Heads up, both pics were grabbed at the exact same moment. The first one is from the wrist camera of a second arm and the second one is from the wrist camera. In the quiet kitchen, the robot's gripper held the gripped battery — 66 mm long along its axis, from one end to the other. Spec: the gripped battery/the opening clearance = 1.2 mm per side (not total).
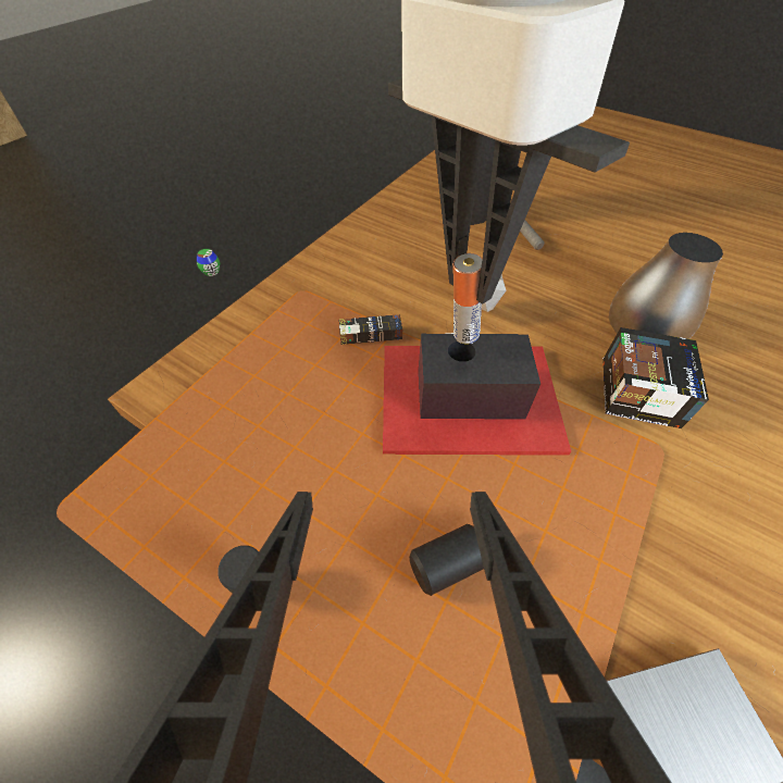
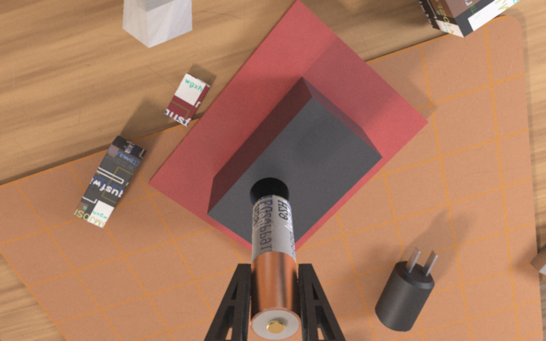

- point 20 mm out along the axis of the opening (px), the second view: (271, 215)
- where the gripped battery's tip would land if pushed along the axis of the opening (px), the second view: (270, 193)
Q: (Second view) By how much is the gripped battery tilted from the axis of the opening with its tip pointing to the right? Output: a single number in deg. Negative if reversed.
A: 2
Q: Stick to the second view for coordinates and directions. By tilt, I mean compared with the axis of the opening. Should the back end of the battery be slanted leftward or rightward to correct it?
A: It should be slanted rightward.
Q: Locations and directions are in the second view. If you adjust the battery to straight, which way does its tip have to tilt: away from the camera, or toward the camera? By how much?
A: Away from the camera, 8 degrees
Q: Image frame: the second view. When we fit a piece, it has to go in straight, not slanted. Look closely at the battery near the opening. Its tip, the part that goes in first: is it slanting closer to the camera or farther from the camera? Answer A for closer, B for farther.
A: A
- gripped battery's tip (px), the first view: (466, 334)
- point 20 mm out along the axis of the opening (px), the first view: (465, 332)
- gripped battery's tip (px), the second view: (272, 210)
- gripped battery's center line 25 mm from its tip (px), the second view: (273, 246)
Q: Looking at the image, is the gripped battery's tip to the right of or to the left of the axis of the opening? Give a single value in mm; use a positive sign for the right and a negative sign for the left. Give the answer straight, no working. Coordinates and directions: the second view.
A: 1
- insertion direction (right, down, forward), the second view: [-0.05, -0.42, 0.90]
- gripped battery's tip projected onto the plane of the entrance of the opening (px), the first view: (463, 350)
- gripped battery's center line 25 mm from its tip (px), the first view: (467, 309)
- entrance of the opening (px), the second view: (269, 195)
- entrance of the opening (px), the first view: (461, 351)
